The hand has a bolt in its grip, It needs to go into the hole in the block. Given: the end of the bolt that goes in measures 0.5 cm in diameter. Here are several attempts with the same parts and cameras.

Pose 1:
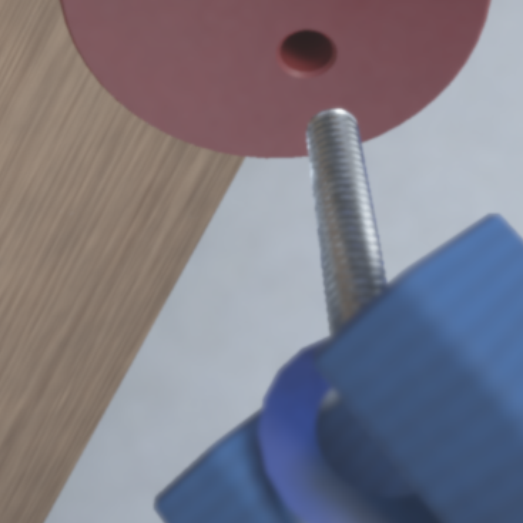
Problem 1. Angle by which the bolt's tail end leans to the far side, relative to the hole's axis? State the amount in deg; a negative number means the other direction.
-4
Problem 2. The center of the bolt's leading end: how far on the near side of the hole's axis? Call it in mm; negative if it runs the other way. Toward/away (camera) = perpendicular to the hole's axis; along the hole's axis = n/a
0.1
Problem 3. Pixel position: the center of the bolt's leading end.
(331, 127)
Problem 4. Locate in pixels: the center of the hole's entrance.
(306, 54)
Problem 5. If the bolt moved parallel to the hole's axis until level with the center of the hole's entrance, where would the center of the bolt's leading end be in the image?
(326, 52)
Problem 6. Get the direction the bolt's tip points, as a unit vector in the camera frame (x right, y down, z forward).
[-0.05, -0.71, 0.70]

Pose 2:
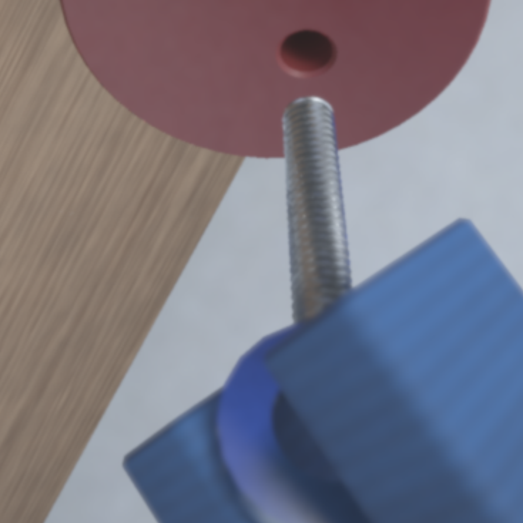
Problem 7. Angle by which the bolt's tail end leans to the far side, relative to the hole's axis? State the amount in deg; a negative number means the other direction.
0
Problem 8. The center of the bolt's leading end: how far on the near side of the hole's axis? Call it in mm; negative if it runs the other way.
0.0
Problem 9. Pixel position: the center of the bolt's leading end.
(308, 114)
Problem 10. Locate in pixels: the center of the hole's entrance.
(306, 54)
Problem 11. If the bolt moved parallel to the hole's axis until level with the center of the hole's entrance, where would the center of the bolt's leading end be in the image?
(305, 54)
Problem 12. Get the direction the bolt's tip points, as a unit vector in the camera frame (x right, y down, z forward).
[-0.03, -0.75, 0.66]

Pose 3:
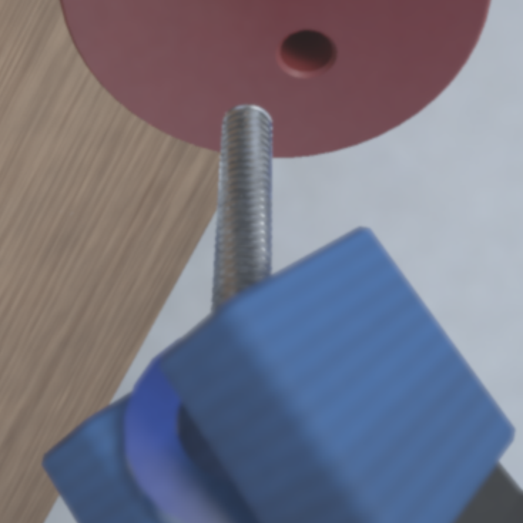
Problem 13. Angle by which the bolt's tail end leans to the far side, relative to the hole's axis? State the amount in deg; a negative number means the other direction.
0
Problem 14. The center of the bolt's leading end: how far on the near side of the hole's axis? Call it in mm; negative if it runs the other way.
-1.9
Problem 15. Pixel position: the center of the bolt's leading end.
(247, 121)
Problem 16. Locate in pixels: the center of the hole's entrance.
(306, 54)
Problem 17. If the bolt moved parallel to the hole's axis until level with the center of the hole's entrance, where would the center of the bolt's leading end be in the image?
(249, 68)
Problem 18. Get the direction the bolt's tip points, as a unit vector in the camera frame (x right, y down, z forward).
[0.00, -0.76, 0.66]
